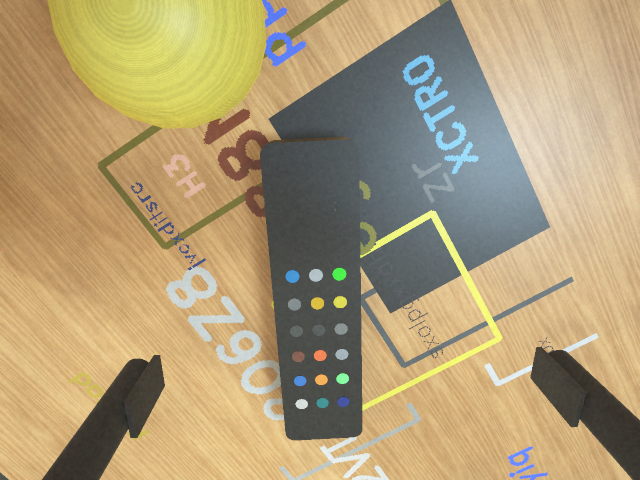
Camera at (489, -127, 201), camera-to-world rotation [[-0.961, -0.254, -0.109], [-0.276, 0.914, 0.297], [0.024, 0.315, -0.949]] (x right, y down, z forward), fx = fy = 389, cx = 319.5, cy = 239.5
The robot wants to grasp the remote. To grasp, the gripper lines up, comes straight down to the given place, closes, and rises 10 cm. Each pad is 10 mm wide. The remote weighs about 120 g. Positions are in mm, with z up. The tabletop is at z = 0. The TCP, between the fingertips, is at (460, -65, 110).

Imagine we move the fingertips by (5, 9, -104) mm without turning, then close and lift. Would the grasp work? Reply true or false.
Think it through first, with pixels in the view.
Open fingertips: (219, 258) and (411, 255)
Their height above the table: 6 mm
Way in: clear.
The fingers overlap it by 12 mm from their tips.
Width at the pads: 45 mm
Once gripped, the pads press on it head-on.
Weight: about 120 g
Center of mass: (317, 301), 25 mm horizontally from the middle of where it's gripped
The pads can hold that.
Answer: true
